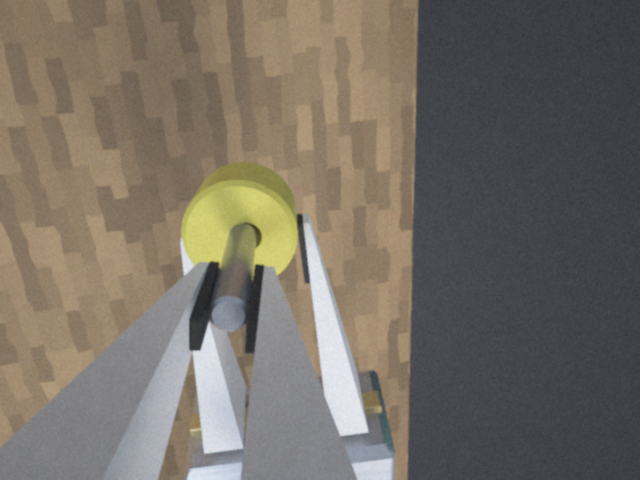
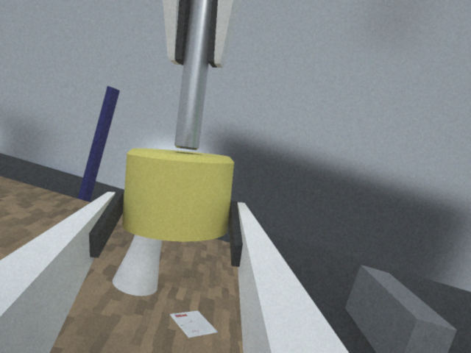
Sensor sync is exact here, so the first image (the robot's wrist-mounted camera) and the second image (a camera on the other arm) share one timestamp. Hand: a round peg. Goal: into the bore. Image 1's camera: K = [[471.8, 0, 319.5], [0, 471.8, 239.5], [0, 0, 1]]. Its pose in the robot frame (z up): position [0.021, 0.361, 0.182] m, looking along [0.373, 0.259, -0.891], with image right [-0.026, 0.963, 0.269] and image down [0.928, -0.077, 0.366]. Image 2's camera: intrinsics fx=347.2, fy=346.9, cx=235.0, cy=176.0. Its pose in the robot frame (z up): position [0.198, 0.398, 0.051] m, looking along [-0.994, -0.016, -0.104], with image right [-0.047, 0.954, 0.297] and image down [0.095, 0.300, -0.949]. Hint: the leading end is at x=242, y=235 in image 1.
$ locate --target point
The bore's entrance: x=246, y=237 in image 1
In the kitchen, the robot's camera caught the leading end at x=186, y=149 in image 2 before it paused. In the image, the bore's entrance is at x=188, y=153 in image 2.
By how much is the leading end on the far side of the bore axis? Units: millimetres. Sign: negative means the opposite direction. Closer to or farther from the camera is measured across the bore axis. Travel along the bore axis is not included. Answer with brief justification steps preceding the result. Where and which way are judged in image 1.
Image 1: leading end at x=242, y=235, bore at x=246, y=237
Image 2: leading end at x=186, y=149, bore at x=188, y=153
Let g be the gap along the axis, d the offset away from image 1's camera, and s the offset to the right in image 1
s ≈ -1.3 mm
In image 1 it looks -0.2 mm out along the axis: 0.38 g + 0.93 d + 0.01 s = -0.2
In image 2 it looks 1.4 mm out along the axis: 1.0 g - 0.04 d - 0.02 s = 1.4
Solving: g = 1.3 mm, d = -0.8 mm
Final answer: -0.8
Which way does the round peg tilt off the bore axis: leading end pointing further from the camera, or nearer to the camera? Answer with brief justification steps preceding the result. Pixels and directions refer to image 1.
If it were straight, the round peg would be seen about 22° from end-on
It's seen about 20° from end-on
Its back end leans 22 - 20 = 2° nearer to the camera, so its leading end points further from the camera
Final answer: Further
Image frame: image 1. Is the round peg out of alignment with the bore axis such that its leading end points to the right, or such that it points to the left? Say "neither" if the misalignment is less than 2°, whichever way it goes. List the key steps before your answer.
Leading end at x=242, y=235
50 mm back along its center line: x=229, y=312
If it were straight, that would be at x=223, y=319
The difference has a component of 4.4 px to the right
At about 4.68 px/mm, that's 4.4 / 4.68 = 0.9 mm
Its back end leans asin(0.9 / 50) = 1° that way, so its leading end points to the left
Final answer: neither
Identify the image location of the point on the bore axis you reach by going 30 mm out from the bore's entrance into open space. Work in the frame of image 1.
x=237, y=279
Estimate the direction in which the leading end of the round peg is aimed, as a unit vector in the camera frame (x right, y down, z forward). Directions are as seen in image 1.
[-0.09, -0.34, 0.93]
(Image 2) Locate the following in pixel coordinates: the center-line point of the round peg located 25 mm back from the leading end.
x=194, y=77
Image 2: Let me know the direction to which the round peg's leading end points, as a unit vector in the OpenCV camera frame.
[-0.12, 0.99, 0.07]
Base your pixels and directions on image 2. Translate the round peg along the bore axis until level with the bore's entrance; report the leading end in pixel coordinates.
x=186, y=153
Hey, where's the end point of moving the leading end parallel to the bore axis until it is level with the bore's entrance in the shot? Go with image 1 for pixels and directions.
x=243, y=234
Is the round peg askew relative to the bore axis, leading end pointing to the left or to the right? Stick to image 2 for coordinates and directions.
Left
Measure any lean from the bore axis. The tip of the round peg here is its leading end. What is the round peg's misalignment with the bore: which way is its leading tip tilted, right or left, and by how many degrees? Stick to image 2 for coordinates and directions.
Left, 2 degrees
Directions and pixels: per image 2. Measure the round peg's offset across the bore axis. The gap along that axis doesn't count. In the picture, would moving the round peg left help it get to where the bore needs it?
No
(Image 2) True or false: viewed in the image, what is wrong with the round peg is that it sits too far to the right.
False
